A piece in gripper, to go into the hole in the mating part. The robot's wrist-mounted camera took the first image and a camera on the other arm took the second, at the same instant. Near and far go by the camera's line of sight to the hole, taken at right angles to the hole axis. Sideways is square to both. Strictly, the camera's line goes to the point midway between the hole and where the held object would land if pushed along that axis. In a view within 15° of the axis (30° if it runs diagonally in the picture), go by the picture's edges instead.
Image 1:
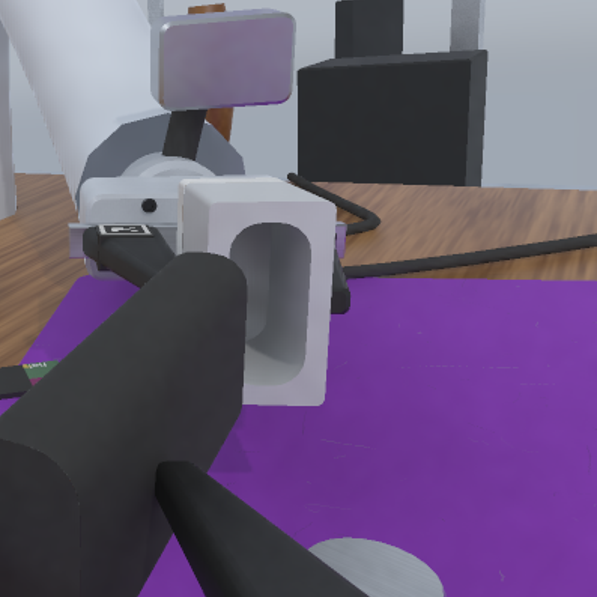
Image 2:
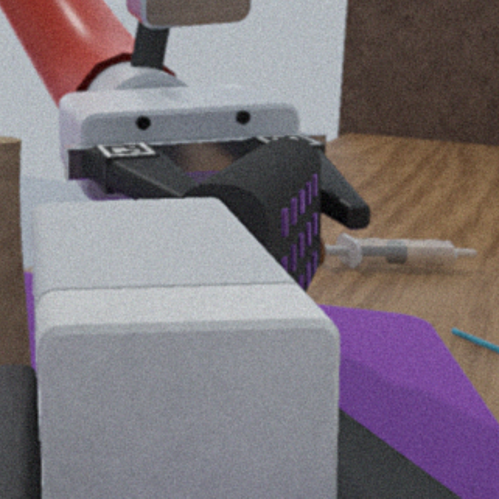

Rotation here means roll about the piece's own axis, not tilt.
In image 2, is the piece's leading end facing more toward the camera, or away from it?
toward

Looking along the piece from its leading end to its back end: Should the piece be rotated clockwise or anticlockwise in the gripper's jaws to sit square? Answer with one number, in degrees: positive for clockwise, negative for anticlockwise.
-2

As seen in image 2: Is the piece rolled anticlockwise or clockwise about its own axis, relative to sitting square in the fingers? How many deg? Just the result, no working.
clockwise, 2°

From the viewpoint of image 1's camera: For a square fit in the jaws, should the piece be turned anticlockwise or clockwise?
clockwise
